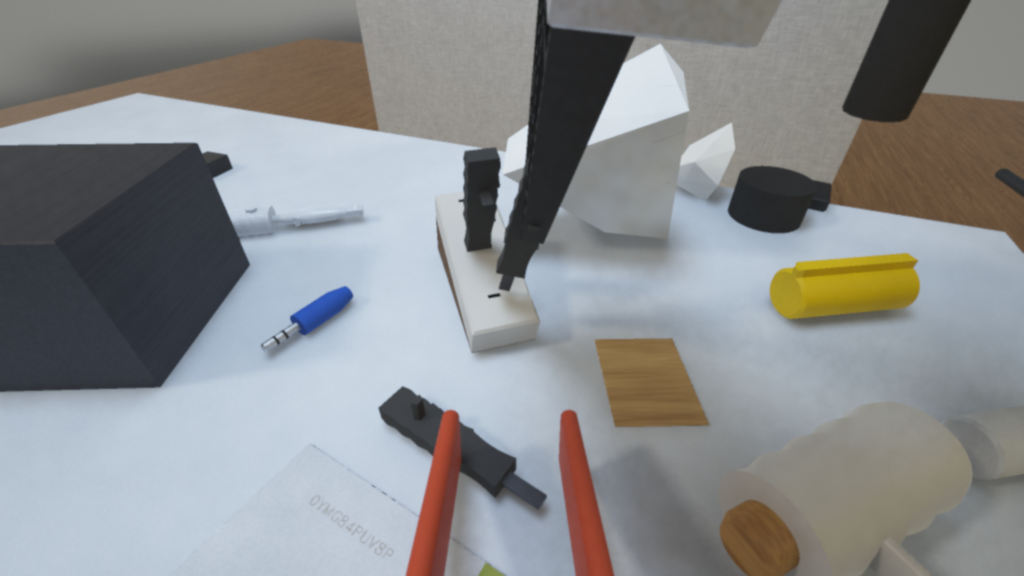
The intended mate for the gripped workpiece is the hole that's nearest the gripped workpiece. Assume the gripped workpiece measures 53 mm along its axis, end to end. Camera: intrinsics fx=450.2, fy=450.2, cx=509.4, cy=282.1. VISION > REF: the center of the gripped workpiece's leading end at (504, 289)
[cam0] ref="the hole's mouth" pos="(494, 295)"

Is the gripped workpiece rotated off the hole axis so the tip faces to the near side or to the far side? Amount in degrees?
Near side, 3°
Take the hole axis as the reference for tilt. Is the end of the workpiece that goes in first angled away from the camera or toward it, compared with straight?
toward
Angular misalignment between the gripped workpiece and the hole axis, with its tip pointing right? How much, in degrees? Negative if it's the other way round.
-7
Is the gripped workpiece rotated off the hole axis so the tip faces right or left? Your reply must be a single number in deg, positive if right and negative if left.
-7
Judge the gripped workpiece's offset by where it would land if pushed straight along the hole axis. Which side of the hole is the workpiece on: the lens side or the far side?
the far side
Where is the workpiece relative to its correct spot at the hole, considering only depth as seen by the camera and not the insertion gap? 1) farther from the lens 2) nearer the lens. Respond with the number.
1
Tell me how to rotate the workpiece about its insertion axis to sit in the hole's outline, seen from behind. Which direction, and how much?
Counterclockwise, 21 degrees
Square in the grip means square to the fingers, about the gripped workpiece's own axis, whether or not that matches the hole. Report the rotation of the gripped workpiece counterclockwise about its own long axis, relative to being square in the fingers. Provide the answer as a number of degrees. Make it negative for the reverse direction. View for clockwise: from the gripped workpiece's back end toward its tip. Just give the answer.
-3
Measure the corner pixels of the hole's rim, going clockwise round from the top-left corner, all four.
(487, 295), (499, 292), (500, 296), (488, 298)
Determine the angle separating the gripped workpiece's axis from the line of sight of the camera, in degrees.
38°
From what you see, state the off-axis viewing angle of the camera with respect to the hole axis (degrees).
33°
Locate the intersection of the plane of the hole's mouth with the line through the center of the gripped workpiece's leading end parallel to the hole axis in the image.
(503, 293)
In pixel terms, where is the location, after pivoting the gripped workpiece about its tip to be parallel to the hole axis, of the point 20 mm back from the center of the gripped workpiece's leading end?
(509, 253)
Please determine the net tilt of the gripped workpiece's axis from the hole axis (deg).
7°
